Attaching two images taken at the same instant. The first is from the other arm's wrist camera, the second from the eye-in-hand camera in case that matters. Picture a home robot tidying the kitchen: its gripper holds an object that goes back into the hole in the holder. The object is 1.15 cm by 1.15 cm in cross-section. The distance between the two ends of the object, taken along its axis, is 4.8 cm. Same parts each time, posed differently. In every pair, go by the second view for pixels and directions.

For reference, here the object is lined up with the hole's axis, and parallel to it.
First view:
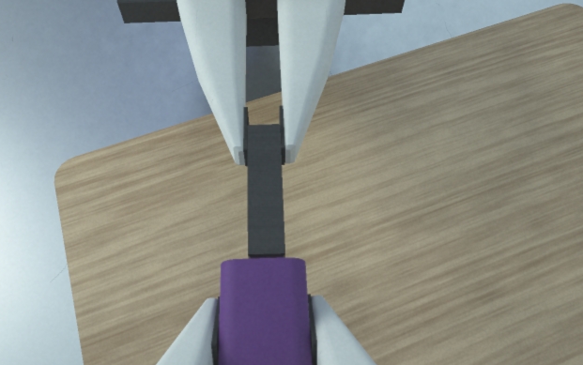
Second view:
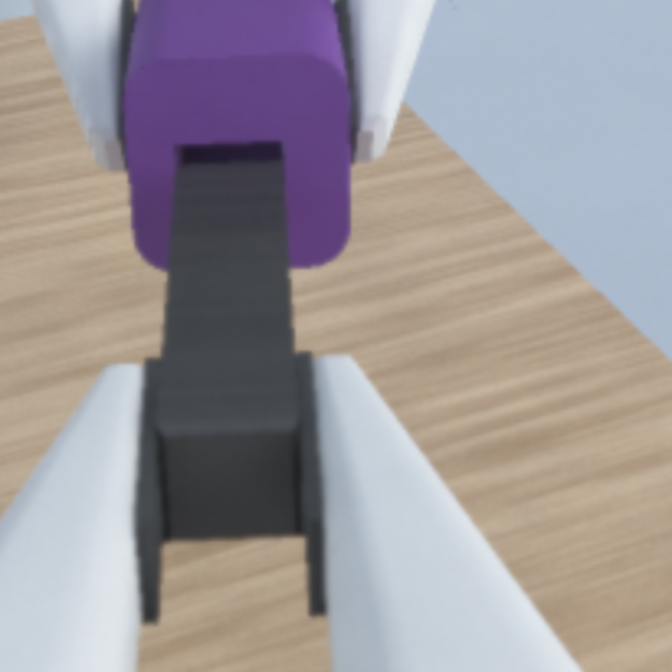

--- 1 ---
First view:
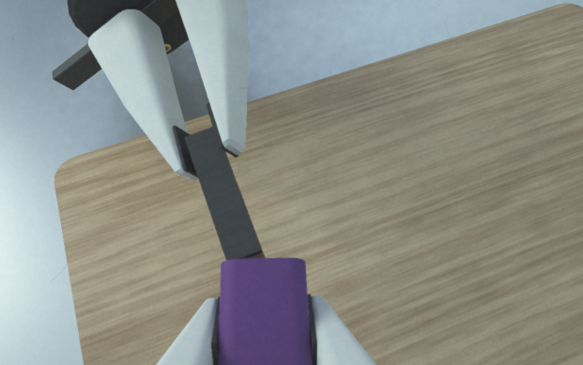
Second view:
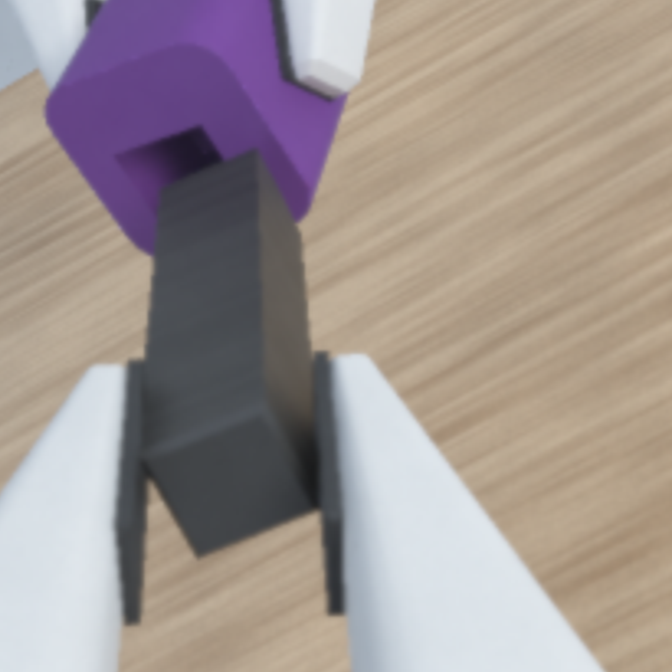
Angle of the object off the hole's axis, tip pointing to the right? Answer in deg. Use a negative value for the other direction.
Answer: -9
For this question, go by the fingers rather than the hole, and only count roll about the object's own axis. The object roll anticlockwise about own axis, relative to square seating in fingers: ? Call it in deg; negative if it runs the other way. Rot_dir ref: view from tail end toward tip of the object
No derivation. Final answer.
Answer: 23
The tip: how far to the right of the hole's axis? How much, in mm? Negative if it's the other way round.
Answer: 5.9
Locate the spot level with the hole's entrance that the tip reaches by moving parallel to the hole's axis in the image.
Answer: (241, 182)
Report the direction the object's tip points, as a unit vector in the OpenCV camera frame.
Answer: [-0.03, -0.33, 0.94]

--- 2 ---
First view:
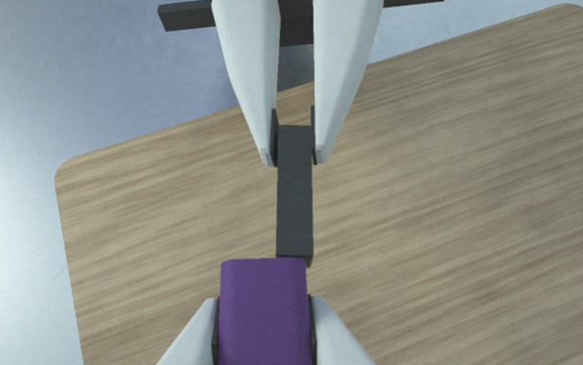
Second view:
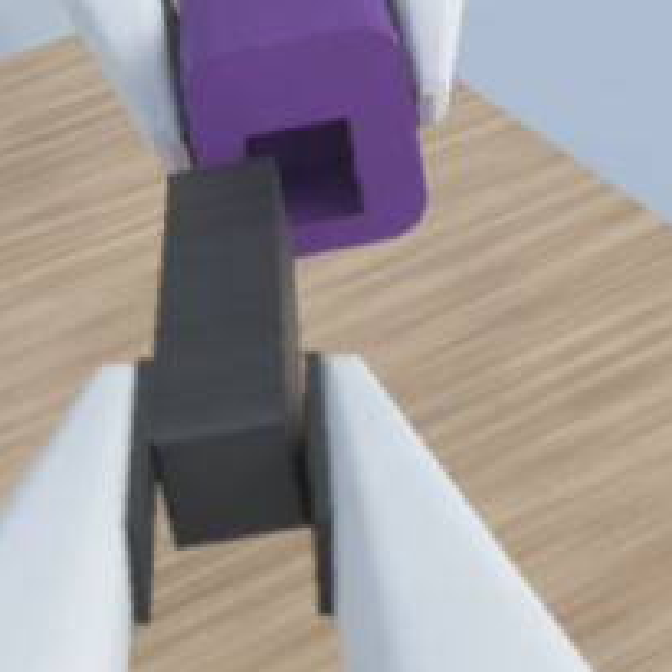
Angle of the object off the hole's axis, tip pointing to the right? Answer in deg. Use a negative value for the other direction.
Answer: 3
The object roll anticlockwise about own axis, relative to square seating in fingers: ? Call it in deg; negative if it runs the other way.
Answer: 9
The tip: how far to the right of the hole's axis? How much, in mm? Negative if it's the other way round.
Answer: -8.3
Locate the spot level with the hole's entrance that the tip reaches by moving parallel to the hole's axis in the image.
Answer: (229, 194)
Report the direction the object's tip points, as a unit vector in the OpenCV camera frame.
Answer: [-0.03, -0.33, 0.94]

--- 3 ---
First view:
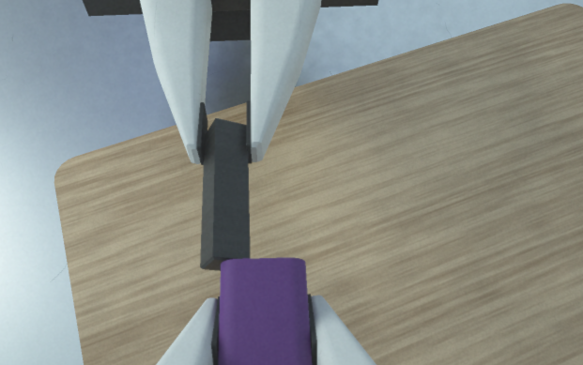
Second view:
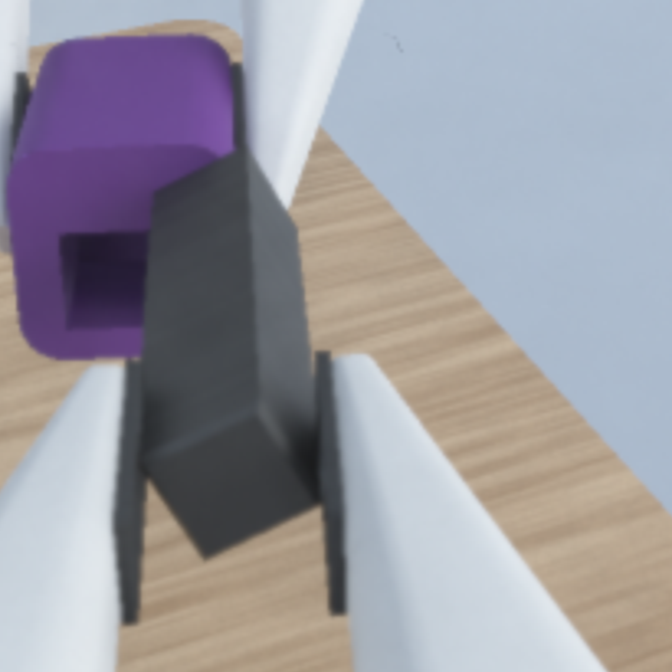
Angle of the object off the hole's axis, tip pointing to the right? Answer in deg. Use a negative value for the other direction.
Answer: -1
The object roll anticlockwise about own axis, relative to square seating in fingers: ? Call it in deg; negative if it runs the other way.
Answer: 26
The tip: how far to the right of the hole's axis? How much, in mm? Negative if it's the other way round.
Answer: 11.1
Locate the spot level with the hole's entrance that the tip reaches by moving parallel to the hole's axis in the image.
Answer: (225, 205)
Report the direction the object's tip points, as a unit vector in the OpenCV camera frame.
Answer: [-0.04, -0.34, 0.94]

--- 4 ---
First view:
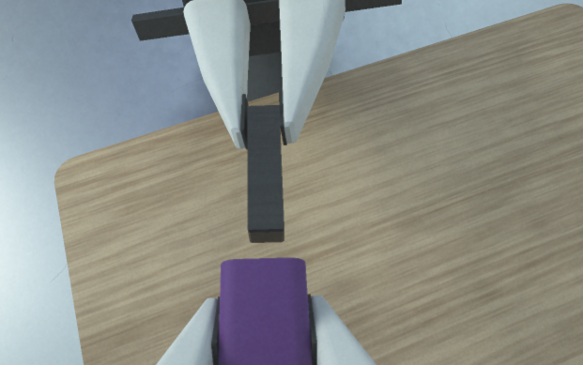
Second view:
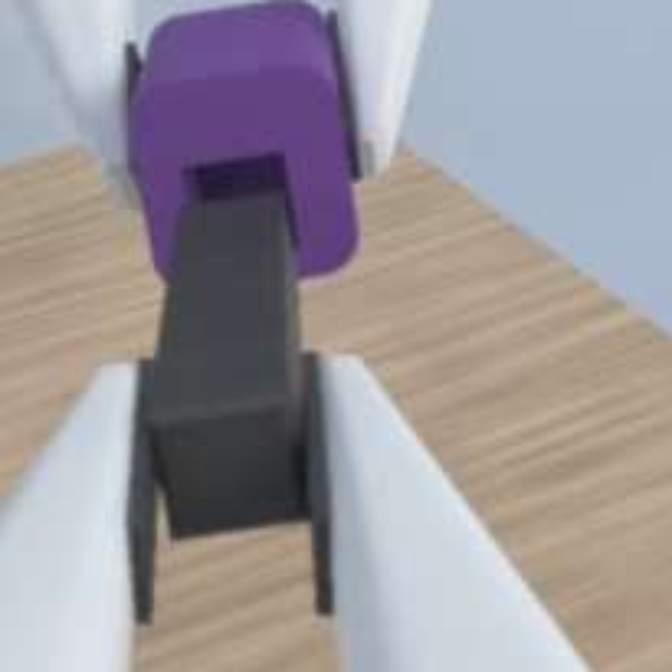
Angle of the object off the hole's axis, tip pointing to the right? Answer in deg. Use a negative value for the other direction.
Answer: 0
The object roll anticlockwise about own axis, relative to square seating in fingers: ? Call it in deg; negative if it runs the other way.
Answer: 7
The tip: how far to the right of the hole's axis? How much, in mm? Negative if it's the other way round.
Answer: 0.0
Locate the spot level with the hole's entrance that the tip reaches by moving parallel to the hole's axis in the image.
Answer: (240, 207)
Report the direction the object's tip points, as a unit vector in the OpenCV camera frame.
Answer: [-0.01, -0.22, 0.98]

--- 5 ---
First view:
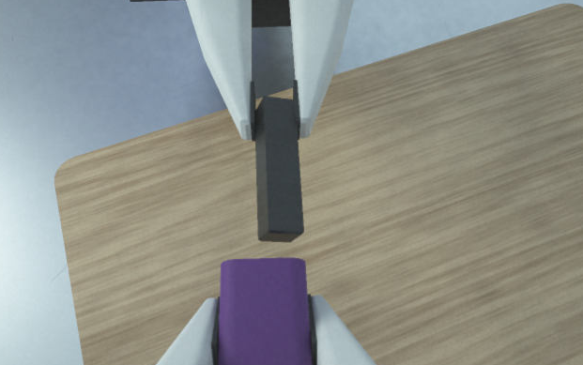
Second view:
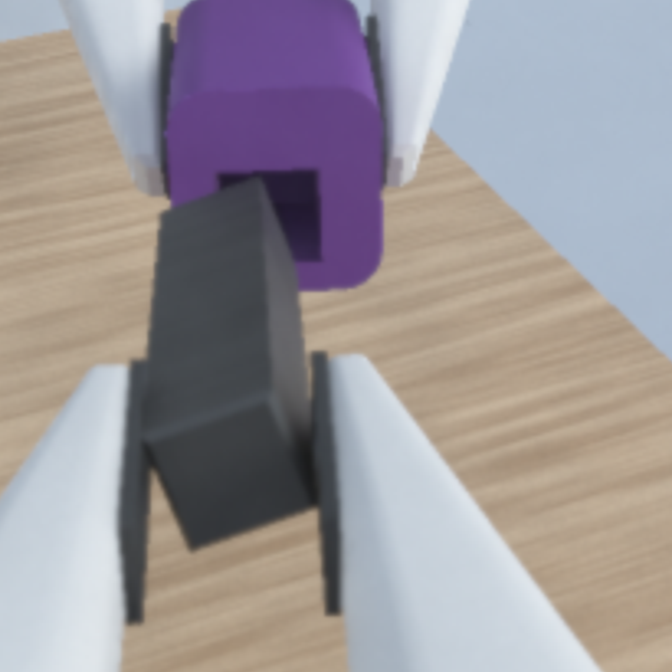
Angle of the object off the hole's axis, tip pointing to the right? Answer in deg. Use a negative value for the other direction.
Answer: 0
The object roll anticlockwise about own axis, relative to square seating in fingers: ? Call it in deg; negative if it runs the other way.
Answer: 18
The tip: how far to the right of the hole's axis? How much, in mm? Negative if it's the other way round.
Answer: -4.5
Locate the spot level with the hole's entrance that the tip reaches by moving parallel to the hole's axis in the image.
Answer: (228, 194)
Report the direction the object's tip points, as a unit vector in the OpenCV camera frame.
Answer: [-0.03, -0.24, 0.97]
